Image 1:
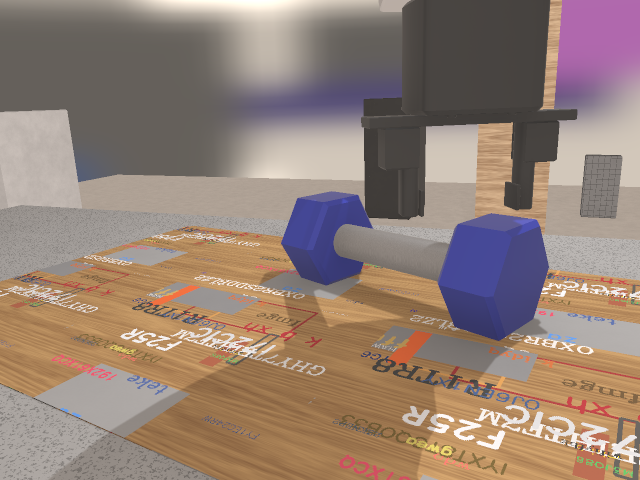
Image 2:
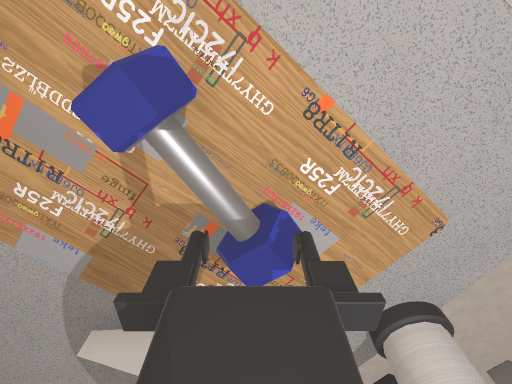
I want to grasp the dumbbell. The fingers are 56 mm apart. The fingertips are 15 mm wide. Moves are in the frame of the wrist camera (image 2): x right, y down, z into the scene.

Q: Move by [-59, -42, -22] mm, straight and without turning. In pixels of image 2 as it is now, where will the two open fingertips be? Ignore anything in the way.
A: [99, 173] and [197, 174]

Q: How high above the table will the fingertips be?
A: 61 mm

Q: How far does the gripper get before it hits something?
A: All the way

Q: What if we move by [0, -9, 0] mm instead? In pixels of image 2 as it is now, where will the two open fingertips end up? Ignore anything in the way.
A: [209, 225] and [293, 226]

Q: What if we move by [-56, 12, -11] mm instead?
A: [115, 262] and [206, 263]

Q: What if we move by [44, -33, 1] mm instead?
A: [275, 189] and [358, 190]

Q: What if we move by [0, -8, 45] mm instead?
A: [219, 219] and [285, 220]
